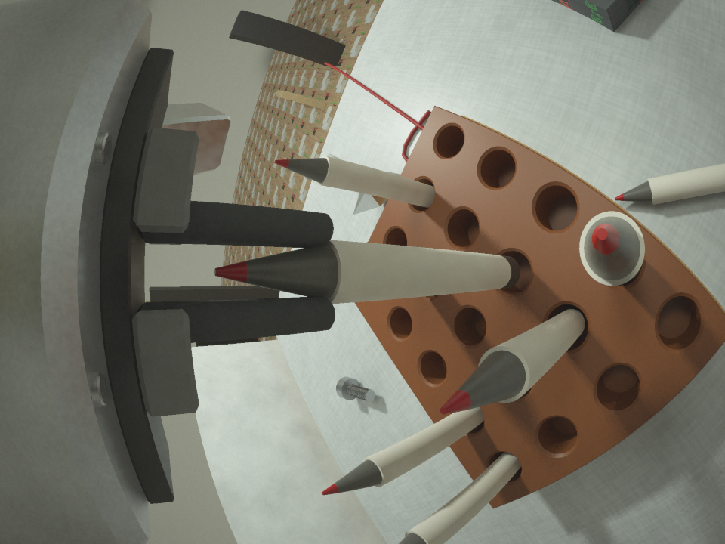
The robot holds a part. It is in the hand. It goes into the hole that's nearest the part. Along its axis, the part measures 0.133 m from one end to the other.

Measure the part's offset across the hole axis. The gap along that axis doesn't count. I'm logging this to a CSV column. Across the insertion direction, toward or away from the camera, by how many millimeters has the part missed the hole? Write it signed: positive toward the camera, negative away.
1.2
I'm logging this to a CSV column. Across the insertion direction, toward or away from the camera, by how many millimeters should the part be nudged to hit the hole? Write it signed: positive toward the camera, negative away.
-1.2
